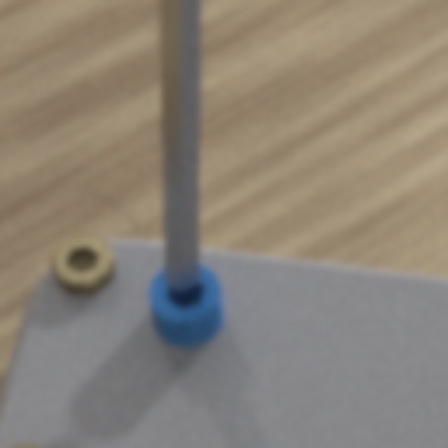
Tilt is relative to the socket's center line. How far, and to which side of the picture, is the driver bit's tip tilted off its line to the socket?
4° to the left
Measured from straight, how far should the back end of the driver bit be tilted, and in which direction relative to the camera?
5°, away from the camera
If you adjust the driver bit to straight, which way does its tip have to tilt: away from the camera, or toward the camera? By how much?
Toward the camera, 5 degrees
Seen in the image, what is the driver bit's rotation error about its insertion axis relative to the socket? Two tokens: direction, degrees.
anticlockwise 11
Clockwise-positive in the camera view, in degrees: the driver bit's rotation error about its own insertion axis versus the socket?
-11°
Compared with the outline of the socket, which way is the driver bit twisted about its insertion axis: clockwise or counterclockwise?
It's twisted counterclockwise.
